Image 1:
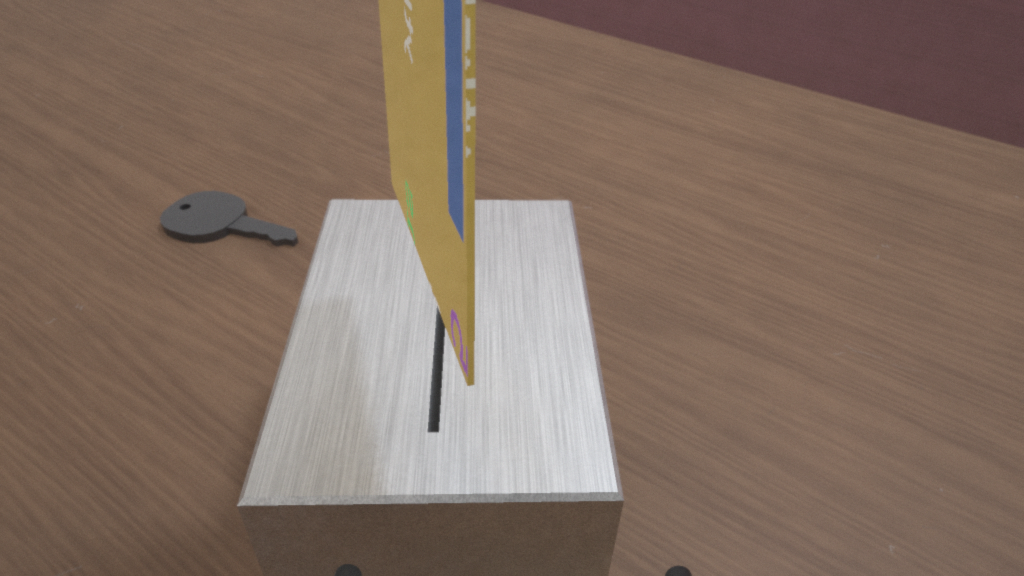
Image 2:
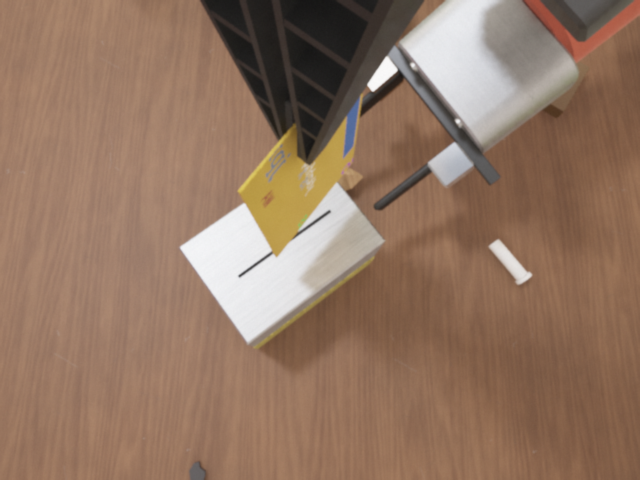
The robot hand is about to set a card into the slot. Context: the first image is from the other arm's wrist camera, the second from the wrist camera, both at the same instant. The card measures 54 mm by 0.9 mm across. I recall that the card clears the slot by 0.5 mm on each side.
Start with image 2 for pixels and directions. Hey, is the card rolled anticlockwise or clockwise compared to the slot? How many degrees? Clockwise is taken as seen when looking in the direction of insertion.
anticlockwise, 15°
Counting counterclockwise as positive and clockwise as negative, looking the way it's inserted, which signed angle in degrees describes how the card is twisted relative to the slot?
15°
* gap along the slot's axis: 24.8 mm
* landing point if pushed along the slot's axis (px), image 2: (313, 224)
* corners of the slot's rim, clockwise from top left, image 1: (442, 235), (450, 235), (439, 429), (427, 430)
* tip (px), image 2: (314, 208)
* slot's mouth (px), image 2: (285, 243)
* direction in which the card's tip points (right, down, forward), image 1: [-0.03, 0.81, 0.58]
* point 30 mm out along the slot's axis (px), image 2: (283, 225)
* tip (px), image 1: (425, 266)
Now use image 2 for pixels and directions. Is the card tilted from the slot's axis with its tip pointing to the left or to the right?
right
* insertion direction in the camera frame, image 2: [-0.05, 0.25, 0.97]
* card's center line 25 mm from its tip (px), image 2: (313, 189)
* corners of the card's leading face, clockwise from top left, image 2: (348, 164), (350, 165), (279, 255), (277, 254)
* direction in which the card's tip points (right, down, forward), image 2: [0.01, 0.22, 0.98]
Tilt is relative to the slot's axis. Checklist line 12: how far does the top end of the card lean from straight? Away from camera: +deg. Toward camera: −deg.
-2°
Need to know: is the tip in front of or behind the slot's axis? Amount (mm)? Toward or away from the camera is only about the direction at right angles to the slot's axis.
behind, 9.2 mm
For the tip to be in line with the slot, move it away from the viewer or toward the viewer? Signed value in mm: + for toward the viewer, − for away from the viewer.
9.2
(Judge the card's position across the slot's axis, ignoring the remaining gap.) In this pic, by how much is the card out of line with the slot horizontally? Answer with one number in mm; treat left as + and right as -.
-13.2 mm
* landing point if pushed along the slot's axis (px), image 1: (432, 380)
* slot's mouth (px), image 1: (440, 317)
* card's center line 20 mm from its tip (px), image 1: (419, 142)
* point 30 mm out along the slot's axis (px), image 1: (433, 180)
